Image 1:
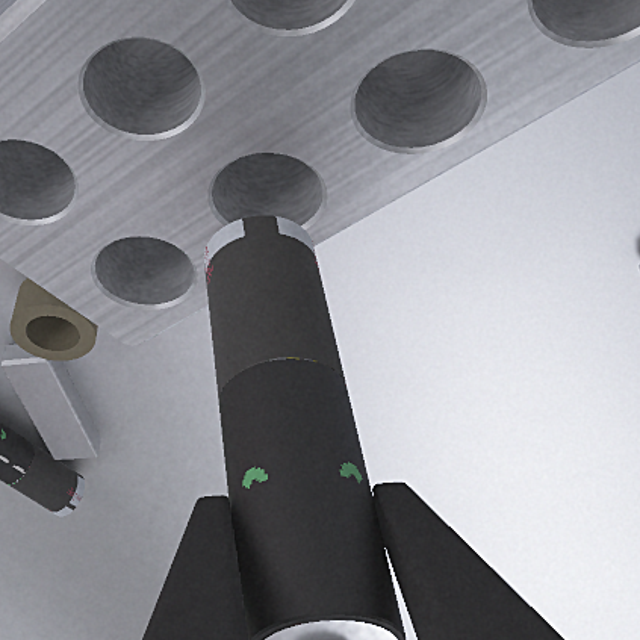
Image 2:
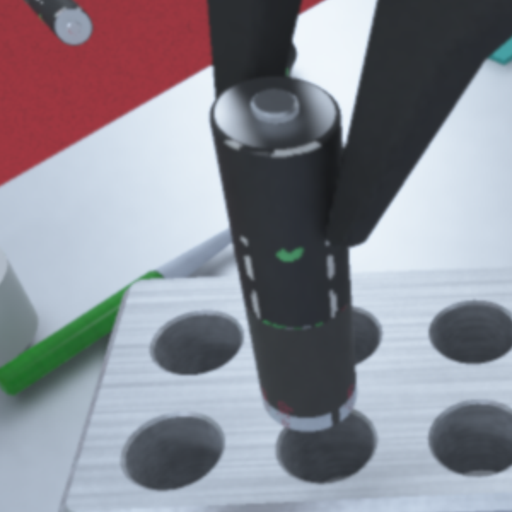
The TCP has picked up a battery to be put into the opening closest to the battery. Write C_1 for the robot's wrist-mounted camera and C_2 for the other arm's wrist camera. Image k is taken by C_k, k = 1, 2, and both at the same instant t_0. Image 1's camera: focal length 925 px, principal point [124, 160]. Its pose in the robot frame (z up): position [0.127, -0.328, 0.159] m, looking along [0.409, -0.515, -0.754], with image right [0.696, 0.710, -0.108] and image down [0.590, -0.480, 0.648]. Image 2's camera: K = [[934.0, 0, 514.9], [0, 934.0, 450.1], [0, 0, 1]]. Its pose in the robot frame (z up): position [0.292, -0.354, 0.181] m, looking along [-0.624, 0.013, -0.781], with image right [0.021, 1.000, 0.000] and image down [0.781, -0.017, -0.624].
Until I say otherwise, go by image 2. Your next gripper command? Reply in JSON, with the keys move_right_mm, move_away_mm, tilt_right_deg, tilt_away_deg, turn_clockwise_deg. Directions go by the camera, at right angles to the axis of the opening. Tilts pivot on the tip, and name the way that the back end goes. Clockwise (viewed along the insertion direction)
{"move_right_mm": 0.7, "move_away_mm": -1.0, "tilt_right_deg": -5, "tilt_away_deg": 5, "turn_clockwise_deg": 0}

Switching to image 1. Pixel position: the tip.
[258, 253]

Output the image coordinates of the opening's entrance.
[267, 197]

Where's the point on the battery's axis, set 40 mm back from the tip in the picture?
[307, 546]

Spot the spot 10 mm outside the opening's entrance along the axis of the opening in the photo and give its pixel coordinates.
[267, 249]

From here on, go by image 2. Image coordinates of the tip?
[310, 395]

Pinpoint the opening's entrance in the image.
[326, 443]

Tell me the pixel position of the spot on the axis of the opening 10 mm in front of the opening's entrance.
[316, 402]

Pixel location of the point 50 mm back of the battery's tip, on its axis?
[275, 111]

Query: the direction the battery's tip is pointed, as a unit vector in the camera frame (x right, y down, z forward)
[-0.10, 0.57, 0.81]

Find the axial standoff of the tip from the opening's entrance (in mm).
10.8 mm

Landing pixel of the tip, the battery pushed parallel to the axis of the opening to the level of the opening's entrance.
[321, 439]

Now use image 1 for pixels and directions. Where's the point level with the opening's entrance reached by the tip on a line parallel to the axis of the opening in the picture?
[258, 197]

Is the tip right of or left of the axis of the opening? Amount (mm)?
left, 1.2 mm

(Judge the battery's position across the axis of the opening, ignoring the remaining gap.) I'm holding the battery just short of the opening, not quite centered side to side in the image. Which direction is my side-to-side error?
Leftward.
